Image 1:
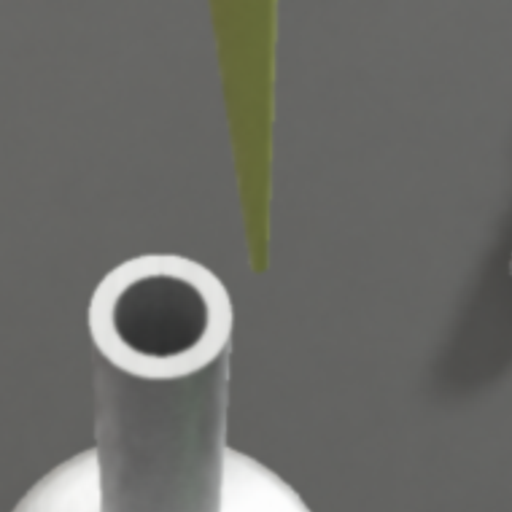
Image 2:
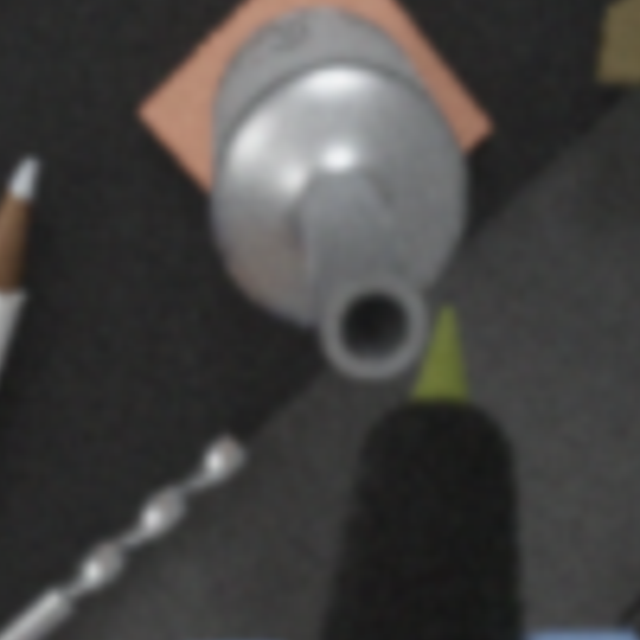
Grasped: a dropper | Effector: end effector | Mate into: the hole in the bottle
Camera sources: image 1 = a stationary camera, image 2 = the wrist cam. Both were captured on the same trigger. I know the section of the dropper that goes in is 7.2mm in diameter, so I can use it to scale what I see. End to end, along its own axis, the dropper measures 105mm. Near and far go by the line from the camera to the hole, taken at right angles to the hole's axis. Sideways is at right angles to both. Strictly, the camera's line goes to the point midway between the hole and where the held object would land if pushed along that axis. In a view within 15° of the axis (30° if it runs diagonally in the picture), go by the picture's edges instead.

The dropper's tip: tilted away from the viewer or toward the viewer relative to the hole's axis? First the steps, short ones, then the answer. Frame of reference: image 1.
Tip at [259, 266]
20 mm back along its center line: [248, 98]
If it were straight, that would be at [268, 127]
The difference has a component of 30.0 px away from the viewer
At about 10.82 px/mm, that's 30.0 / 10.82 = 2.8 mm
Its rear end leans asin(2.8 / 20) = 8° that way, so its tip points toward the viewer
Answer: toward
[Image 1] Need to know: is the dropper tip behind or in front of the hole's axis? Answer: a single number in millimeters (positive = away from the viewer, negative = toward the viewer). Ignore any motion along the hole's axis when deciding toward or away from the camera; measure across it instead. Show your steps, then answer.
Image 1: tip at [259, 266], hole at [160, 315]
Image 2: tip at [447, 314], hole at [374, 327]
Let g be the gap along the axis, d the offset away from image 1's camera, and s the offset to the right in image 1
s ≈ 8.2 mm
In image 1 it looks 4.1 mm out along the axis: 0.51 g + 0.86 d - 0.03 s = 4.1
In image 2 it looks 1.1 mm out along the axis: 0.32 g - 0.87 d - 0.38 s = 1.1
Solving: g = 10.3 mm, d = -1.1 mm
Answer: -1.1
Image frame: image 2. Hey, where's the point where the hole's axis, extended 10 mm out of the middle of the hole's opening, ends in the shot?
[382, 355]
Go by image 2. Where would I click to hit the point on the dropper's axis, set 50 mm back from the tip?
[435, 468]
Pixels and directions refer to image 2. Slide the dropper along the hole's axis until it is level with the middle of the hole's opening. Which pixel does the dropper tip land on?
[435, 286]
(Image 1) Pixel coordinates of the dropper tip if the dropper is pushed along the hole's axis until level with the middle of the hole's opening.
[254, 329]
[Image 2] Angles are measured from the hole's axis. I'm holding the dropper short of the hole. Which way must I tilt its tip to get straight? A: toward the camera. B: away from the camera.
A
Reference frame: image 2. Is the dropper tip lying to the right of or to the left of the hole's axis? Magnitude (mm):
right, 8.1 mm
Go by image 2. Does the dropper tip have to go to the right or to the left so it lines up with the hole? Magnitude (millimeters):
left, 8.1 mm
